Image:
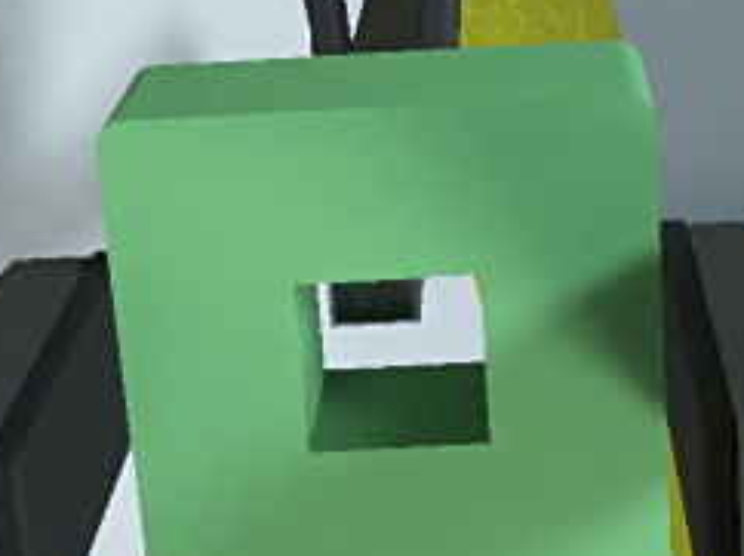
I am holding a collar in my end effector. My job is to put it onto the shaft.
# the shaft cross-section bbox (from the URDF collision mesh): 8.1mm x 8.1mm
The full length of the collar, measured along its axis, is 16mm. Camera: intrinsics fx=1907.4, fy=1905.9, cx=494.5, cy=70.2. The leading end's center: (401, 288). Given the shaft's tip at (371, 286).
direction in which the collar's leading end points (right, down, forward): [0.00, -0.28, 0.96]
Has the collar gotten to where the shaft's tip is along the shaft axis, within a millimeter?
no
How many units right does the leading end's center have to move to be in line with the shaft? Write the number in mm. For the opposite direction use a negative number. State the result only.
-2.7
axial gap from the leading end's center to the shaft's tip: 2.7 mm
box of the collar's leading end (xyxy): [128, 37, 656, 520]
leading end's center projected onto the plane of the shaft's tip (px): (403, 276)
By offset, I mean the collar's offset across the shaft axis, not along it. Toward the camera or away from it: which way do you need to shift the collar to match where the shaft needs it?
Away
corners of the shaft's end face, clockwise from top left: (328, 251), (408, 247), (413, 320), (335, 324)
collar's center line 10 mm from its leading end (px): (396, 335)
